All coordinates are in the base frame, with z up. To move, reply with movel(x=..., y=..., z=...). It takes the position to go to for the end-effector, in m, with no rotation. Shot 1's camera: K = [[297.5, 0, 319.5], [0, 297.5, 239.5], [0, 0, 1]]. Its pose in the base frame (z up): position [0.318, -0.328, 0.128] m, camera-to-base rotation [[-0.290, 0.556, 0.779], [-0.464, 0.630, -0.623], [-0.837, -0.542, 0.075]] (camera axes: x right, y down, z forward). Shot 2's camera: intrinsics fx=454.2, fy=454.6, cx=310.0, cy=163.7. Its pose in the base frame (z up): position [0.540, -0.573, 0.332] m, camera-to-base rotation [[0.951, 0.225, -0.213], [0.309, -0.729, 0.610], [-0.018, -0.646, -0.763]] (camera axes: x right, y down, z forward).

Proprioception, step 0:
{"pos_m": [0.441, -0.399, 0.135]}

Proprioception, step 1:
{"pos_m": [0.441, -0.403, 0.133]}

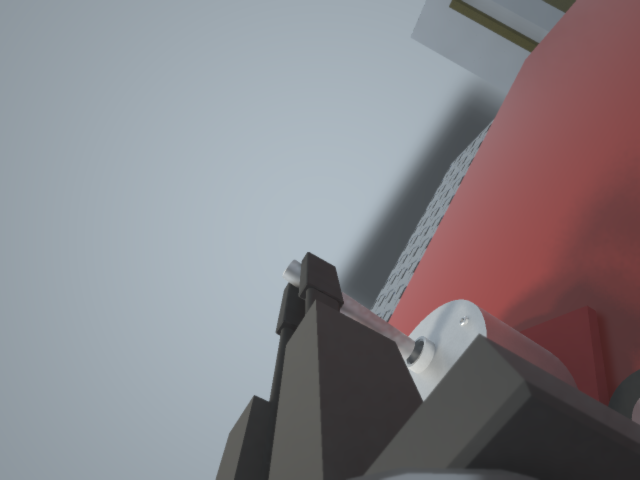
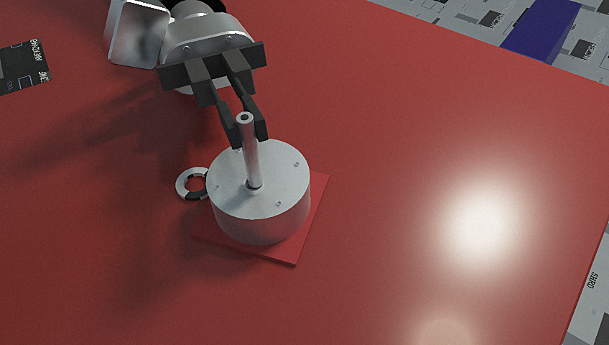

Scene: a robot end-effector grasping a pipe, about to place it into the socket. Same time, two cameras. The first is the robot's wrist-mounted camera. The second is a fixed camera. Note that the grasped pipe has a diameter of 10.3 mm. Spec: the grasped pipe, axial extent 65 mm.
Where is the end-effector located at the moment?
[0.441, -0.403, 0.133]

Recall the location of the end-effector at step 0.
[0.441, -0.399, 0.135]

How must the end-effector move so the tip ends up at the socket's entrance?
movel(x=0.438, y=-0.403, z=0.131)
